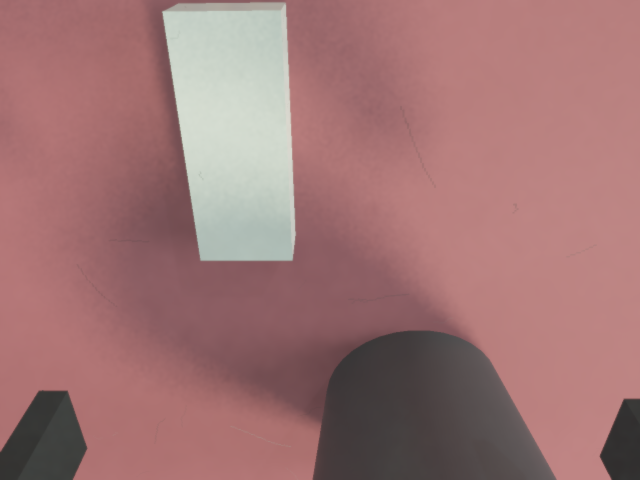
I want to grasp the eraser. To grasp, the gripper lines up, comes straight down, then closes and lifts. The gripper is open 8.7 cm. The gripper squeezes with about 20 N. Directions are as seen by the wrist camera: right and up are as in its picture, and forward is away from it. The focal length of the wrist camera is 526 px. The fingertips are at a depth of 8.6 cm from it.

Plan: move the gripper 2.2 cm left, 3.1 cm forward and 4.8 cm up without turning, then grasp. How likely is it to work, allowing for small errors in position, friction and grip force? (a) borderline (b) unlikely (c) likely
c
